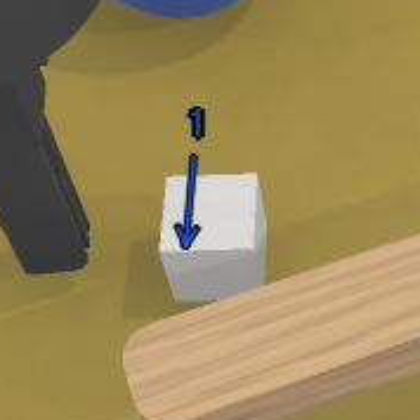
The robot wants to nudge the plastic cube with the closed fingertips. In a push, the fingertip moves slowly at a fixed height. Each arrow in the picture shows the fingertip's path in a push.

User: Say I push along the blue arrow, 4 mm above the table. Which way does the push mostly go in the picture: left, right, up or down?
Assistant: down

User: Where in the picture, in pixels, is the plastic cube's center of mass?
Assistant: (215, 238)

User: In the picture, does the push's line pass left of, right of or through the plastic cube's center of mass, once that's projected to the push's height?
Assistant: Left of it

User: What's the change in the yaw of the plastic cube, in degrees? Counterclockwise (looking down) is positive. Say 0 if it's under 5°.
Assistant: 32
